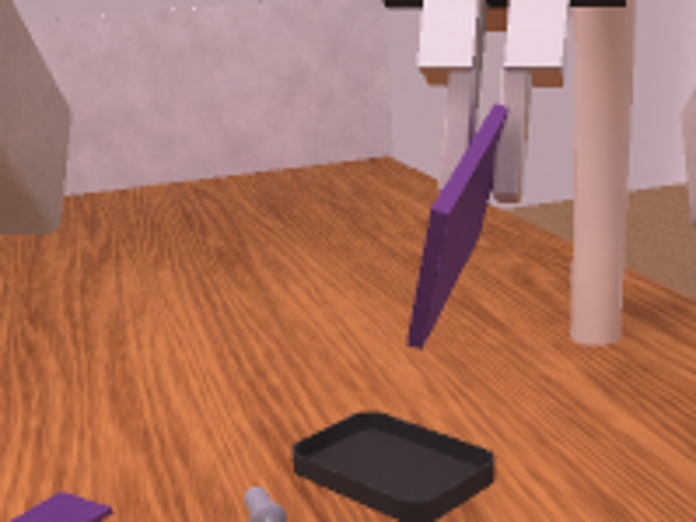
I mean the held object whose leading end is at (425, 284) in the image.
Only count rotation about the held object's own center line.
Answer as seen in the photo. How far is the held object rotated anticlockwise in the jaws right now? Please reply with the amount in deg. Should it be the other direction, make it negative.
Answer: -12.3

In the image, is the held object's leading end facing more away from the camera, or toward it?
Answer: toward
